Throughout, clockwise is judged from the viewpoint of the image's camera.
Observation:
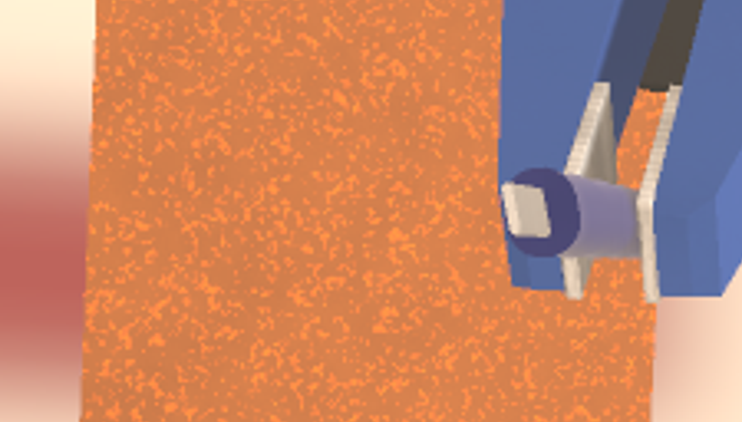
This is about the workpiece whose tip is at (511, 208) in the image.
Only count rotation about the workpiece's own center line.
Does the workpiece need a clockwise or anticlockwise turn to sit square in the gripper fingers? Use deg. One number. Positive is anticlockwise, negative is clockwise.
-13.7
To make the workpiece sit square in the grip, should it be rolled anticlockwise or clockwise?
clockwise
